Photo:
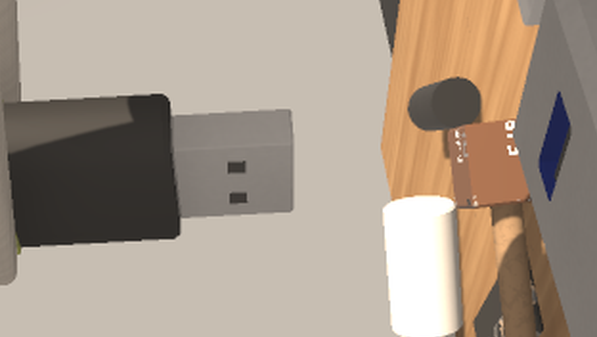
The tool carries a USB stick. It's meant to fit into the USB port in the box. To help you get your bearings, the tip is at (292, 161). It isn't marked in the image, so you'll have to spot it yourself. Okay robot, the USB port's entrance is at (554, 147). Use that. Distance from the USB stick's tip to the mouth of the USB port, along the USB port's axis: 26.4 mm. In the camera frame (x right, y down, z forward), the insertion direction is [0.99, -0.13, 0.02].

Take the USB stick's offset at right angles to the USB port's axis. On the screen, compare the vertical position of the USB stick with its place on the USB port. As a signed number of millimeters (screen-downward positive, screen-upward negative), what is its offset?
-2 mm
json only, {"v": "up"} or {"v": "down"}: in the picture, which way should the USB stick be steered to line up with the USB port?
{"v": "down"}
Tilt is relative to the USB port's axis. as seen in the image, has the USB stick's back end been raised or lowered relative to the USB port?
it's been raised.
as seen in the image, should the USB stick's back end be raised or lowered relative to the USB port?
it should be lowered.
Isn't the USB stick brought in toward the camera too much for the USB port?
No
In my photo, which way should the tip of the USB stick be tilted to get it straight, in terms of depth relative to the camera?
Away from the camera
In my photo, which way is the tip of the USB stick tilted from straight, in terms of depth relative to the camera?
Toward the camera
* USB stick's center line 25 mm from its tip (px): (48, 175)
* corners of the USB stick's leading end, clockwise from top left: (291, 107), (294, 143), (293, 213), (290, 178)
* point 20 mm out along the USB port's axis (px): (358, 172)
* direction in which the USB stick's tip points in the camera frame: [1.00, -0.06, -0.01]
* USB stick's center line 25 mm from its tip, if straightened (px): (49, 192)
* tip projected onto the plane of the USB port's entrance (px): (547, 129)
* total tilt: 4°
